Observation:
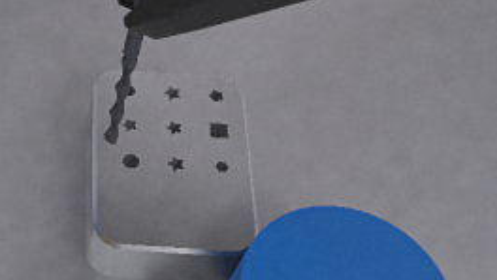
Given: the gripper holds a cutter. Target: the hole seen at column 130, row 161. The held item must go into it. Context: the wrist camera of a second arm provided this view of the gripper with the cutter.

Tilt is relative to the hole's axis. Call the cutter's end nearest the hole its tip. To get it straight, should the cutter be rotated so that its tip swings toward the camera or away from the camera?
Away from the camera
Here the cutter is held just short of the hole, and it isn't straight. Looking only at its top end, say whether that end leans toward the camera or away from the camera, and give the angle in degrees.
Away from the camera, 3°
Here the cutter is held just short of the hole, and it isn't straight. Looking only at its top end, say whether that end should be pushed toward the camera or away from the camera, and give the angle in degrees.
Toward the camera, 3°
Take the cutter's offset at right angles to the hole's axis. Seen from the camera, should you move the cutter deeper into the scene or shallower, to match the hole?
Deeper
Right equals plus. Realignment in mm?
6.5 mm
